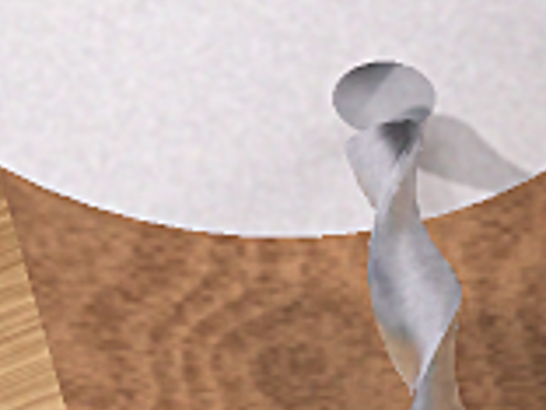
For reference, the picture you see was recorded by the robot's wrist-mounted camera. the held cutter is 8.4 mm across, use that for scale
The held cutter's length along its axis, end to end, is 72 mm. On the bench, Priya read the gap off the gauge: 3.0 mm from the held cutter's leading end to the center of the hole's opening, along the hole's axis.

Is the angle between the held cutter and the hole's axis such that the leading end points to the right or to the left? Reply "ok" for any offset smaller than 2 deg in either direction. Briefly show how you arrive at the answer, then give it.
Leading end at (384, 136)
20 mm back along its center line: (415, 292)
If it were straight, that would be at (382, 296)
The difference has a component of 33.0 px to the right
At about 11.05 px/mm, that's 33.0 / 11.05 = 3.0 mm
Its back end leans asin(3.0 / 20) = 9° that way, so its leading end points to the left
Answer: left

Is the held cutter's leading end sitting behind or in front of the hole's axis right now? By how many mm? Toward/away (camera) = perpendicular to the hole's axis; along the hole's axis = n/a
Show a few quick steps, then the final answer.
Leading end at (384, 136), hole at (384, 99)
Gap along the axis ≈ 3.0 mm
Pushed straight in, it lands at (384, 115)
Its miss has a component of 16.2 px away from the viewer
Scale that way ≈ 7.03 px/mm
Offset = 16.2 / 7.03 = 2.3 mm
Answer: 2.3 mm behind

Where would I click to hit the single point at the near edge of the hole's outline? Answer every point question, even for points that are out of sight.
(384, 61)

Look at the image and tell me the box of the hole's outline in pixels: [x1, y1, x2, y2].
[332, 61, 435, 134]

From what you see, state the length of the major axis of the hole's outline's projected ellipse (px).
103

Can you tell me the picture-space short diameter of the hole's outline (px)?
73

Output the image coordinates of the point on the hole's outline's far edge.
(384, 134)

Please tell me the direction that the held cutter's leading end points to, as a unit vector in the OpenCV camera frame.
[-0.20, -0.68, 0.70]
